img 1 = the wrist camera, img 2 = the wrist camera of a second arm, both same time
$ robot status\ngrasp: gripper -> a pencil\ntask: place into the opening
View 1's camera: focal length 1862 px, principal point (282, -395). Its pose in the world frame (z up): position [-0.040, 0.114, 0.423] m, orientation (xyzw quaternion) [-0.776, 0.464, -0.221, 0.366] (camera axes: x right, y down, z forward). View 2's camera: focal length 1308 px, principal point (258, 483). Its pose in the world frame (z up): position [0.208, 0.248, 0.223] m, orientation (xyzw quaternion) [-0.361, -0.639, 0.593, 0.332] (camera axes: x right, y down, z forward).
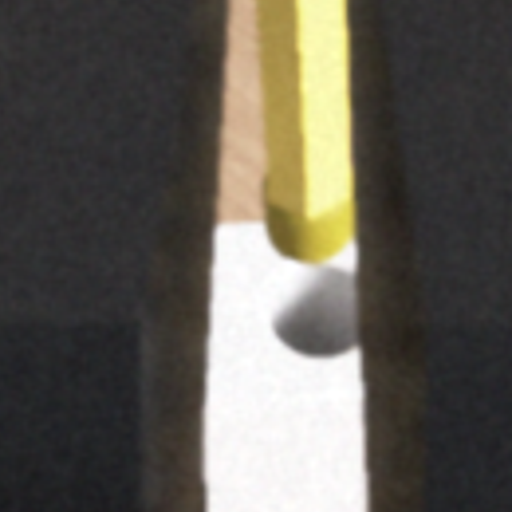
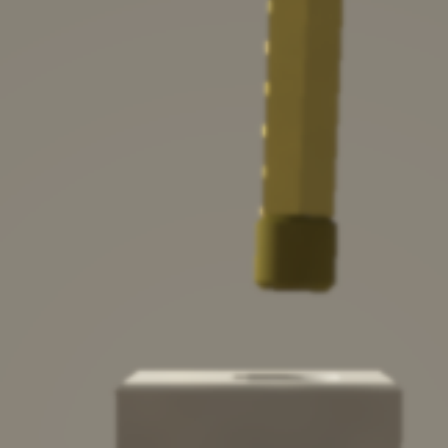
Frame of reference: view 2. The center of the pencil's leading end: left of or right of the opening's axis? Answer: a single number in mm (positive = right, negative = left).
+1
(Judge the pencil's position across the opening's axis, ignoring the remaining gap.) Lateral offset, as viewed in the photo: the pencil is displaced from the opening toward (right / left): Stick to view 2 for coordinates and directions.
Right
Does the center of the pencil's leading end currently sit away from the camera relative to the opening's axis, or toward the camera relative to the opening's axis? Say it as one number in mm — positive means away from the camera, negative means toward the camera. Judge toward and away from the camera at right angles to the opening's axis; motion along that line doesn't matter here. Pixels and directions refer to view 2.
-2
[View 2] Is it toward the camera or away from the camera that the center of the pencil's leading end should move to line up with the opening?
away
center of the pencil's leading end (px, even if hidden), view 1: (309, 233)
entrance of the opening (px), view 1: (319, 306)
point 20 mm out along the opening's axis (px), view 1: (320, 196)
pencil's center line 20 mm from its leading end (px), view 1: (303, 115)
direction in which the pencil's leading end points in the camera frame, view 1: [0.04, 0.82, 0.57]
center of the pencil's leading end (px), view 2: (294, 290)
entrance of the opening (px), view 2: (285, 377)
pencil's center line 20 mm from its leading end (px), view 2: (300, 126)
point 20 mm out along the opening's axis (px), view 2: (285, 217)
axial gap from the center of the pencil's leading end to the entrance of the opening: 11 mm
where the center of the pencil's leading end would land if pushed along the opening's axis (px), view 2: (294, 378)
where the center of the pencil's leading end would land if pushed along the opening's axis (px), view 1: (308, 291)
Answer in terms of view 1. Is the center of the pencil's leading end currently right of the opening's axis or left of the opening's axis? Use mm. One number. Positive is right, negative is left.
-1
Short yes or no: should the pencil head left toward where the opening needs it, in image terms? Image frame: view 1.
No
